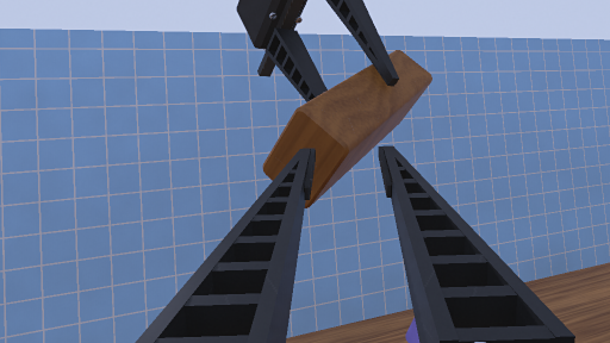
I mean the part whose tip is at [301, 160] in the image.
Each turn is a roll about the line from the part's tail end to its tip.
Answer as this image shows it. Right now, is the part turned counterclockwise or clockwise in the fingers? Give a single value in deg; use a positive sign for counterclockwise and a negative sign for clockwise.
-3
